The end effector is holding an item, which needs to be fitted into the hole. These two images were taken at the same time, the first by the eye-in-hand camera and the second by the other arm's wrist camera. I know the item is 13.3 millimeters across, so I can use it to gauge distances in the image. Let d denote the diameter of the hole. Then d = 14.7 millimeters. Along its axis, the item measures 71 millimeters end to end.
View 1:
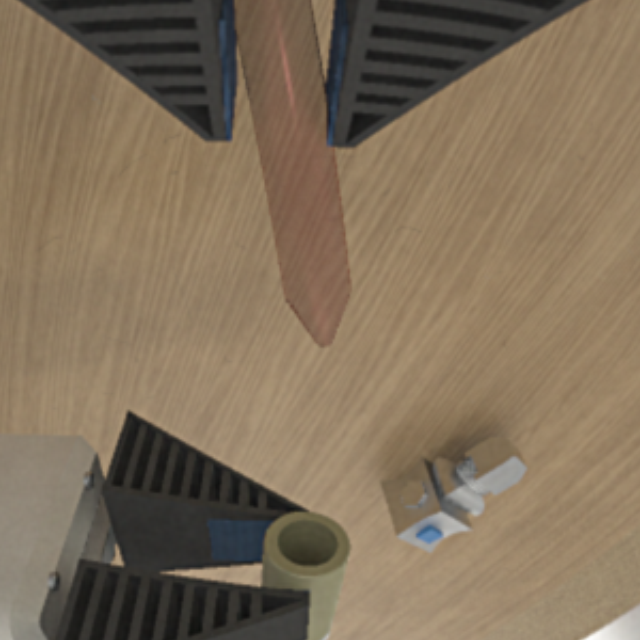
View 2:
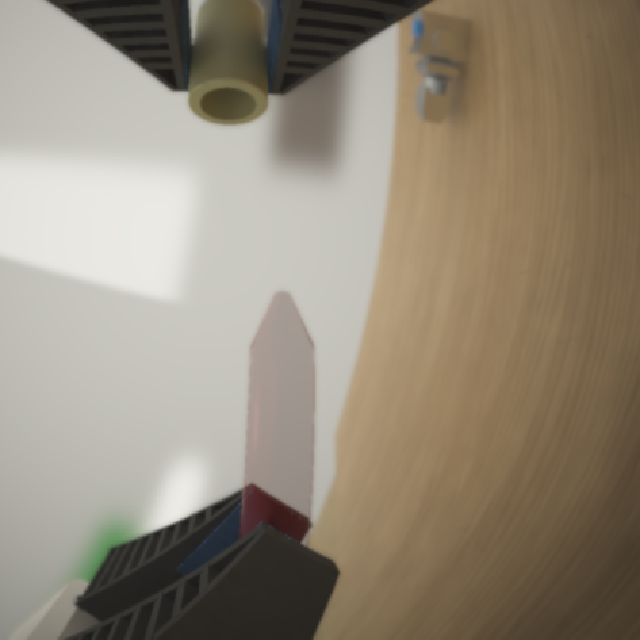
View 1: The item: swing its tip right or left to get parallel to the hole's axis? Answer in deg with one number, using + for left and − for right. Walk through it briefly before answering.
Tip at (324, 342)
50 mm back along its center line: (288, 99)
If it were straight, that would be at (346, 97)
The difference has a component of 57.7 px left
At about 5.85 px/mm, that's 57.7 / 5.85 = 9.9 mm
Its rear end leans asin(9.9 / 50) = 11° that way, so its tip points right
Answer: +11
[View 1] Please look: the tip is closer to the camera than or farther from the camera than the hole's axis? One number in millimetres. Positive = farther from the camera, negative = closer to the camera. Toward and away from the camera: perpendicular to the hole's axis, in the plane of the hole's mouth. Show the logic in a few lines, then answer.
View 1: tip at (324, 342), hole at (307, 542)
View 2: tip at (282, 293), hole at (227, 104)
Let g be the gap along the axis, d the offset away from view 1's camera, and s the offset to the right in view 1
s ≈ -2.0 mm
In view 1 it looks 40.5 mm out along the axis: 0.64 g + 0.77 d + 0.01 s = 40.5
In view 2 it looks 13.1 mm across the axis (right is positive): 0.99 d - 0.11 s = 13.1
Solving: g = 47.7 mm, d = 13.0 mm
Answer: +13.0
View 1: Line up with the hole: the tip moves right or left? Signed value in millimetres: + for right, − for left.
+2.0
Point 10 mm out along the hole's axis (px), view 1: (311, 514)
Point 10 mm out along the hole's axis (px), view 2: (226, 137)
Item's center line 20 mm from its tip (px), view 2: (281, 386)
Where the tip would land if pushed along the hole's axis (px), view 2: (278, 106)
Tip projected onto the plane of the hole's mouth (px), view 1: (305, 502)
